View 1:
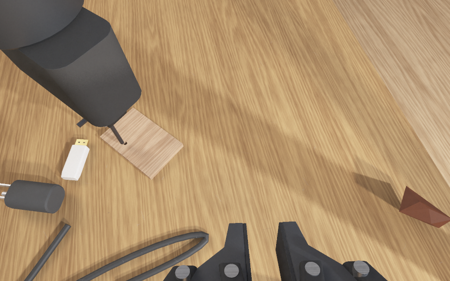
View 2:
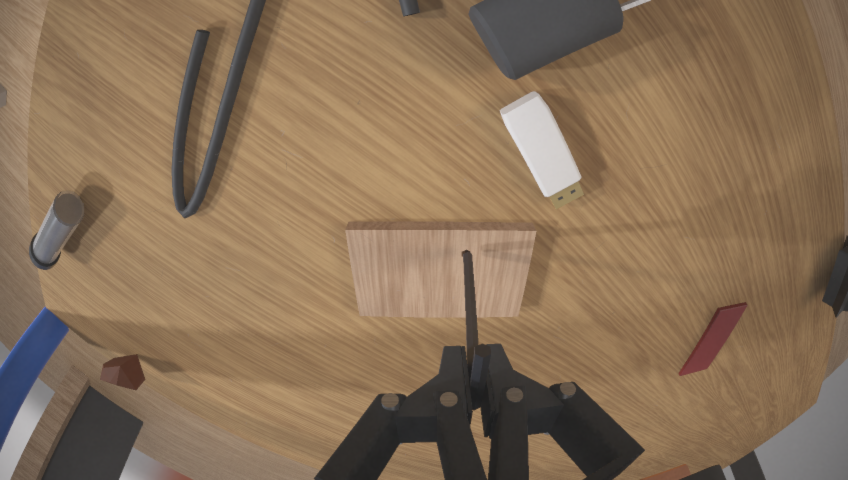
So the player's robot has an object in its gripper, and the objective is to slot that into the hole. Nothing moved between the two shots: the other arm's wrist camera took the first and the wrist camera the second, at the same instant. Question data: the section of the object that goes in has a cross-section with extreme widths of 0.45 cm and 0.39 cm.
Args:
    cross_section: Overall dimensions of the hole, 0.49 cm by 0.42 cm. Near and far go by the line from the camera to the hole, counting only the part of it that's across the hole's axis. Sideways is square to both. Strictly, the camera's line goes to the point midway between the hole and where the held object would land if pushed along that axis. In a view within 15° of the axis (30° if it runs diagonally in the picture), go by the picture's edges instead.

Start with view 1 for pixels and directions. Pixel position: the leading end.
[122, 142]

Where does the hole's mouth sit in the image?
[125, 143]

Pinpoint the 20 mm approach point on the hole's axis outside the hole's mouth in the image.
[119, 134]

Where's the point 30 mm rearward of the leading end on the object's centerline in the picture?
[113, 129]

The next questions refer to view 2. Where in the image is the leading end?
[467, 255]

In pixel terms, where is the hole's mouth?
[466, 253]

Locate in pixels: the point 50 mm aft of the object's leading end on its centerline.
[472, 347]

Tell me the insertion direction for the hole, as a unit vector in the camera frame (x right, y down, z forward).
[0.02, -0.56, 0.83]

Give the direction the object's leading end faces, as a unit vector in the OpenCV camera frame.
[0.06, -0.57, 0.82]

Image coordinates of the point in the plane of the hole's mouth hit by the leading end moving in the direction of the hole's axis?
[466, 249]

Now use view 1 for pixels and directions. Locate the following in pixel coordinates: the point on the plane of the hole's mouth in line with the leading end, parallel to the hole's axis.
[123, 144]

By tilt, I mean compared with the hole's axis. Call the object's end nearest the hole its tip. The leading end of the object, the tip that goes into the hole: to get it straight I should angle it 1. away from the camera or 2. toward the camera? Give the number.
2

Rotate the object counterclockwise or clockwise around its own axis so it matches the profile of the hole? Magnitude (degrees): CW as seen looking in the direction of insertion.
Hard to tell from this view: probably between 26° clockwise and 3° counterclockwise. A closer look or another angle would help.

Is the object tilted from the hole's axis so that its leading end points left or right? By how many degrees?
Left, 1°

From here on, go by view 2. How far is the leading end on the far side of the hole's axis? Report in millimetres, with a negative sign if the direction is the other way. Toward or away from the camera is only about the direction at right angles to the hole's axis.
-2

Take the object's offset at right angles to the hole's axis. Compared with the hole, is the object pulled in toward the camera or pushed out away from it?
Pulled in
